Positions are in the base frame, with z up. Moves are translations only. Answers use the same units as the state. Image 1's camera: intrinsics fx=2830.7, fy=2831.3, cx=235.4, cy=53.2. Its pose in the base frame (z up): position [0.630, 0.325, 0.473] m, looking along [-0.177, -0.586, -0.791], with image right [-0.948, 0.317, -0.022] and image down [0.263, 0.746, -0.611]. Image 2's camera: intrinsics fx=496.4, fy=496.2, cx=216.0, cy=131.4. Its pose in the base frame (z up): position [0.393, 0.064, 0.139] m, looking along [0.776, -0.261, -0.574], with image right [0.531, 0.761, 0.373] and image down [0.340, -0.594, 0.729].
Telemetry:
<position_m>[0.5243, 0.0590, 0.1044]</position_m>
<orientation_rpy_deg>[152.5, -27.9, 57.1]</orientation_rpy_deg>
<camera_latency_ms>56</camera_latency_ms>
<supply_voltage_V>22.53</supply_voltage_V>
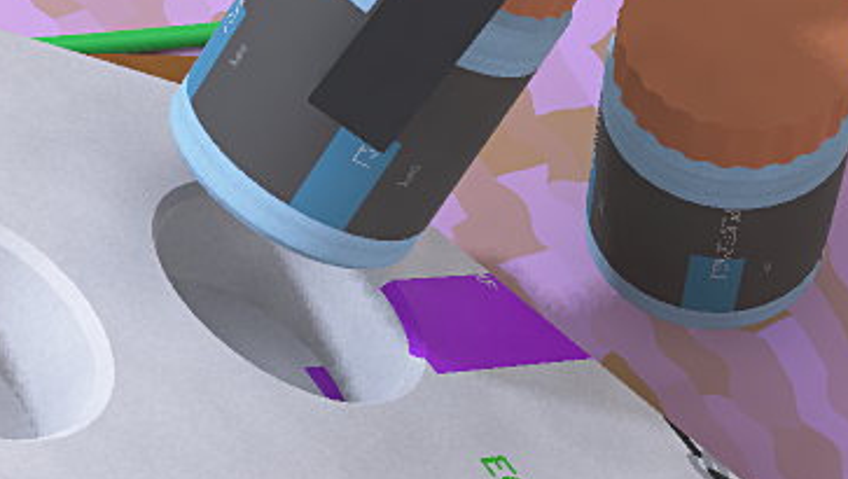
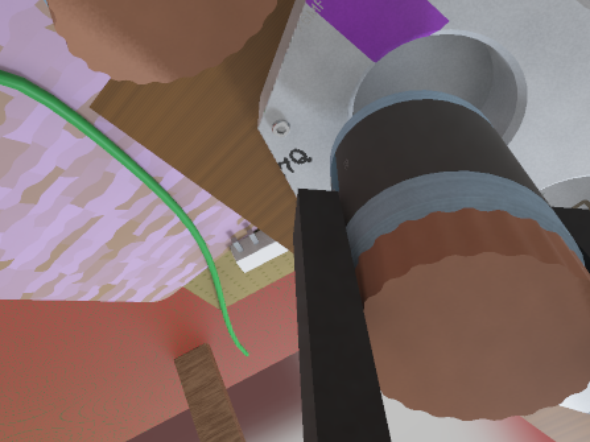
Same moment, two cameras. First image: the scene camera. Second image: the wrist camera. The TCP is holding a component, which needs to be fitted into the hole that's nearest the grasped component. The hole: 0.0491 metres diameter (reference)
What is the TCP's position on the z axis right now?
0.1044 m
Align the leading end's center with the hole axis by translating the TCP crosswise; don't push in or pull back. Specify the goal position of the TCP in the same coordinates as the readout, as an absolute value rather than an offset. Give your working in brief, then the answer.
Now at [0.5243, 0.0590, 0.1044]
Move by [-0.0029, 0.0128, 0.0001]
x: 0.5243 - 0.0029 = 0.5214
y: 0.0590 + 0.0128 = 0.0718
z: 0.1044 + 0.0001 = 0.1045
Answer: [0.5214, 0.0718, 0.1045]
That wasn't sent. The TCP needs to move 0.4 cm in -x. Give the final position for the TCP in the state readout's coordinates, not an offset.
[0.5203, 0.0590, 0.1044]
